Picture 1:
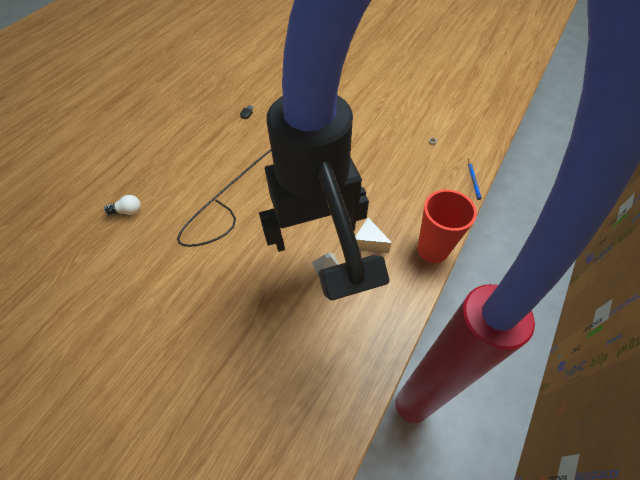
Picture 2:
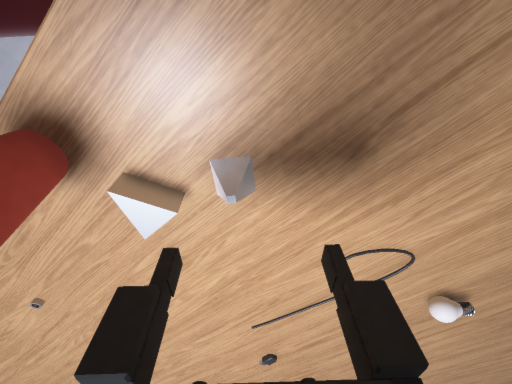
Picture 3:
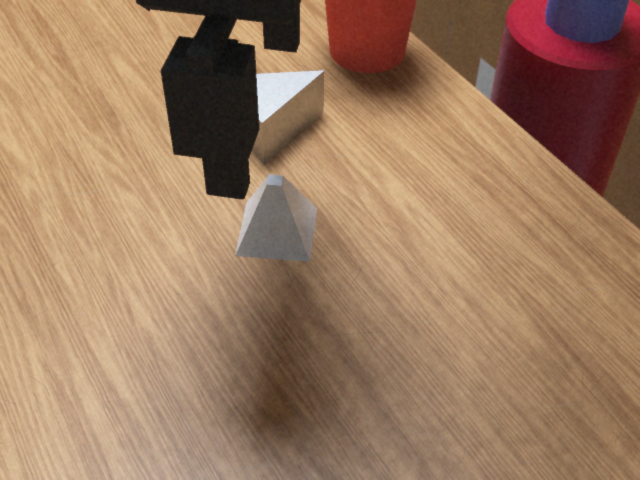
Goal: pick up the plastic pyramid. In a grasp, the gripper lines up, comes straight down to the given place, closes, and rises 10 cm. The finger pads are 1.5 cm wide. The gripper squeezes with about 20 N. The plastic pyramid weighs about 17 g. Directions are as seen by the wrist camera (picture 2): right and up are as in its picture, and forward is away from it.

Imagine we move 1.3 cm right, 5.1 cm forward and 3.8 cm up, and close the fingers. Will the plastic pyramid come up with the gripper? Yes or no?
Yes
